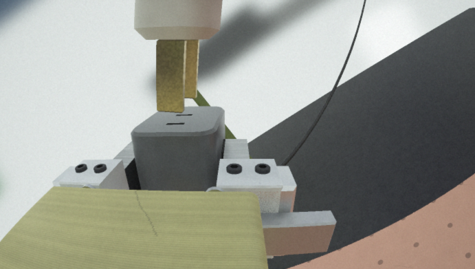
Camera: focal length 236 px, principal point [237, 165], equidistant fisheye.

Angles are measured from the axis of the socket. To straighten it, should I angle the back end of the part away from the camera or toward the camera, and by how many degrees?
Away from the camera, 6 degrees
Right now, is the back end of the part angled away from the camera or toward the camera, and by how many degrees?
Toward the camera, 6 degrees
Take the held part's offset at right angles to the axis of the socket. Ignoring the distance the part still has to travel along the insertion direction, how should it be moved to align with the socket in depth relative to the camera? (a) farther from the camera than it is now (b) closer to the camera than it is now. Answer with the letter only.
a
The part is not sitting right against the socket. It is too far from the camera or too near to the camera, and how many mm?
Too near to the camera, by 30 mm.
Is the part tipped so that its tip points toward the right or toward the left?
Its tip points toward the left.
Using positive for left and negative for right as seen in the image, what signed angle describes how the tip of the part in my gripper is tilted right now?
4°
